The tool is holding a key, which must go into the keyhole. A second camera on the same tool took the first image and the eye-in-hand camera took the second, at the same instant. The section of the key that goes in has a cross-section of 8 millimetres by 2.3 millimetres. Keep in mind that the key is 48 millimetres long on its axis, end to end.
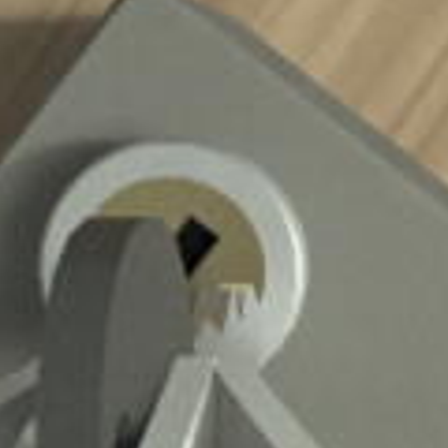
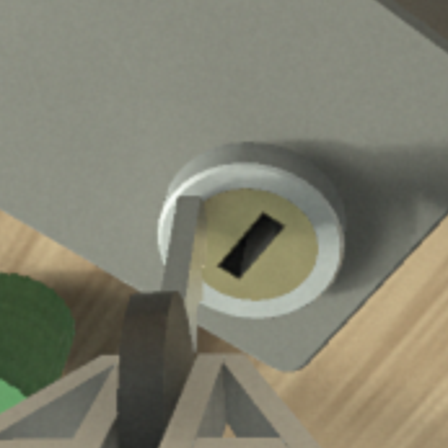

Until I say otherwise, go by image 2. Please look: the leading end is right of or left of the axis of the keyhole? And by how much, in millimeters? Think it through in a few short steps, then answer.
Leading end at (194, 216), keyhole at (251, 246)
Gap along the axis ≈ 0.3 mm
Pushed straight in, it lands at (195, 215)
Its miss has a component of 60.9 px left
Scale that way ≈ 9.79 px/mm
Offset = 60.9 / 9.79 = 6.2 mm
Answer: Left, 6.2 mm
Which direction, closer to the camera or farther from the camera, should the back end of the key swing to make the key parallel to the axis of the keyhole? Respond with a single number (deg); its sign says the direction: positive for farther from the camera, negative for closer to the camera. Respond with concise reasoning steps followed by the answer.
If it were straight, the key would be seen about 33° from end-on
It's seen about 29° from end-on
Its back end leans 33 - 29 = 4° closer to the camera, so its leading end points farther from the camera
Answer: 4
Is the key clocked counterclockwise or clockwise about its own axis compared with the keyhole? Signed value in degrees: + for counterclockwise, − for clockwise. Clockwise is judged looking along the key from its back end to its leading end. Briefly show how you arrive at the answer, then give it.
Across its leading end, its midline runs from (183, 217) to (206, 216)
Matched to the keyhole, that would run from (185, 210) to (204, 222)
So it's rolled about 38° counterclockwise
Answer: 38
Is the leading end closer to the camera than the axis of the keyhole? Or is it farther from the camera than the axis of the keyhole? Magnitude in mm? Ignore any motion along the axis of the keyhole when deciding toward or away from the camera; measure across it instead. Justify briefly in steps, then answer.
Leading end at (194, 216), keyhole at (251, 246)
Gap along the axis ≈ 0.3 mm
Pushed straight in, it lands at (195, 215)
Its miss has a component of 18.6 px closer to the camera
Scale that way ≈ 8.06 px/mm
Offset = 18.6 / 8.06 = 2.3 mm
Answer: Closer, 2.3 mm
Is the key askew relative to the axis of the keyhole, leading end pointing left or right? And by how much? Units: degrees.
Left, 3°
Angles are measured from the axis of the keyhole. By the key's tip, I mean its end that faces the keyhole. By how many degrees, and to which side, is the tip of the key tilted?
3° to the left
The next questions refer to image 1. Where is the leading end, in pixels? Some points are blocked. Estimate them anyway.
(244, 323)
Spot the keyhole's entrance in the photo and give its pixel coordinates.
(170, 272)
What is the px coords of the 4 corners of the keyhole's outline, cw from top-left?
(190, 213), (221, 237), (150, 330), (118, 306)
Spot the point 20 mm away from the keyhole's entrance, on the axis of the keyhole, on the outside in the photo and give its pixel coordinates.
(119, 296)
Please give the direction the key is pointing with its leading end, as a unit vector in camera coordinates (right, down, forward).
[0.04, -0.16, 0.99]
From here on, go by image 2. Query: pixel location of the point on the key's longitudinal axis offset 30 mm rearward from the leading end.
(169, 387)
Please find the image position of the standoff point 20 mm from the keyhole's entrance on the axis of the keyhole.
(231, 362)
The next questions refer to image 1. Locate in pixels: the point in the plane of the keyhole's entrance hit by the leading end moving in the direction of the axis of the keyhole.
(245, 323)
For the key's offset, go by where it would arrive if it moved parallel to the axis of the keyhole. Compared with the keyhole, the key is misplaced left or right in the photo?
Right
